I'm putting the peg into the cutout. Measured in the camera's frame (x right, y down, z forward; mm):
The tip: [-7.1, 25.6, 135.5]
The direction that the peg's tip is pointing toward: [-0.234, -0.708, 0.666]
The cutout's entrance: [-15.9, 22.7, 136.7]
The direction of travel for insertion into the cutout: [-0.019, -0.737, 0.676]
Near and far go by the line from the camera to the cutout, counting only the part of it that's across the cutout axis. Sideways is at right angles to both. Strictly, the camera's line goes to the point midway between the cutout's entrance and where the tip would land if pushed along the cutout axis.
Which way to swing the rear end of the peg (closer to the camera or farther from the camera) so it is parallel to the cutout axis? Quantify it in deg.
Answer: farther, 2°

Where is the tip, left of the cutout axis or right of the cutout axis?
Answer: right

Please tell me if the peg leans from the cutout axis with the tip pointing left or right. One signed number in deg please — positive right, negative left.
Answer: -12
